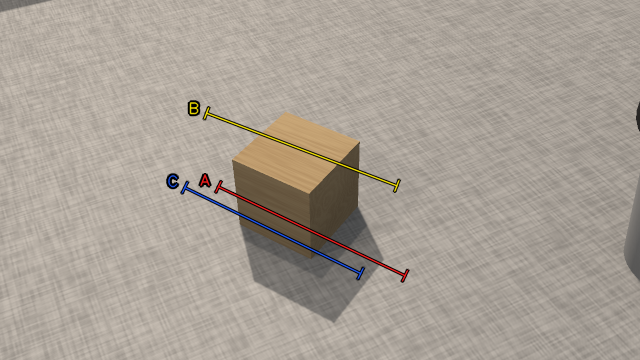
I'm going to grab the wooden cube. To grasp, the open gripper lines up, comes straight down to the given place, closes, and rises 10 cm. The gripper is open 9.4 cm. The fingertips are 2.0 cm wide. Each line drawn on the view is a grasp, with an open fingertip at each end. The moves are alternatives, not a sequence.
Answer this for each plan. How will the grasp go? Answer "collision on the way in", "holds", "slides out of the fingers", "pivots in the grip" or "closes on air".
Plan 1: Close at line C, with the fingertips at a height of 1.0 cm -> holds
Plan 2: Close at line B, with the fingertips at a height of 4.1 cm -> closes on air
